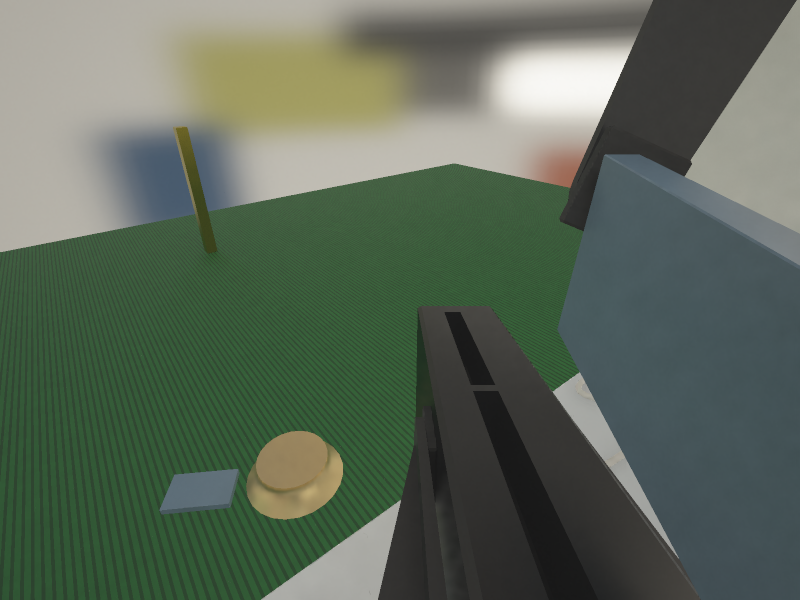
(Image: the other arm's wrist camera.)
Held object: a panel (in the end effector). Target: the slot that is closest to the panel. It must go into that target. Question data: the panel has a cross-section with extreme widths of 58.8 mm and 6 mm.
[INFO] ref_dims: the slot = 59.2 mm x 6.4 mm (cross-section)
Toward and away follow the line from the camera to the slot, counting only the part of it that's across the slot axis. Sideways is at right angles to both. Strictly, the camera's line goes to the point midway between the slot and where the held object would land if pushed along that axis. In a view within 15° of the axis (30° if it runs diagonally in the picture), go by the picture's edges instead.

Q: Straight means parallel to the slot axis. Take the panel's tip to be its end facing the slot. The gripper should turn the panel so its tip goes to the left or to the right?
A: So the tip goes to the right.
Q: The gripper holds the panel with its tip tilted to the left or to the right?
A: The tip is tilted to the left.
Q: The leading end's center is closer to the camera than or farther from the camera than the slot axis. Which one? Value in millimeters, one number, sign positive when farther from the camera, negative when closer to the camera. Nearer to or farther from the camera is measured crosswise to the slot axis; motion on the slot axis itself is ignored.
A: -2
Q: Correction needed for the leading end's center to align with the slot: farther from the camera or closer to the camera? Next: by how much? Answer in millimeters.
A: farther, 2 mm
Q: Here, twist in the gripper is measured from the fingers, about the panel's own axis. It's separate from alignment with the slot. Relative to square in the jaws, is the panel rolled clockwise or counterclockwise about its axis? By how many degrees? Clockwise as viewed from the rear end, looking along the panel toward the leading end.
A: clockwise, 1°
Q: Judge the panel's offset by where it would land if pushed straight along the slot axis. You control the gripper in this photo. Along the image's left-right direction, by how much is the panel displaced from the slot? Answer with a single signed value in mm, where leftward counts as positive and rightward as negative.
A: -17 mm
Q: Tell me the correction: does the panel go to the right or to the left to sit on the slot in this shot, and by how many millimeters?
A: To the left, 17 millimeters
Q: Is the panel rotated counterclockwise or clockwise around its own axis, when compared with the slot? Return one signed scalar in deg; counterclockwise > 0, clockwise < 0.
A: -1
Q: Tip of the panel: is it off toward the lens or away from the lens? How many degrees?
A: Away from the lens, 13°
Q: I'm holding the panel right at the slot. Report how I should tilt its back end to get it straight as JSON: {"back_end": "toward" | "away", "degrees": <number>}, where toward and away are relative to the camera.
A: {"back_end": "away", "degrees": 13}
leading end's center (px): [636, 444]
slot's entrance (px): [519, 470]
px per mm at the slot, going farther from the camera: 3.4
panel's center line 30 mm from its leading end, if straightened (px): [674, 251]
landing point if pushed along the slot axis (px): [623, 511]
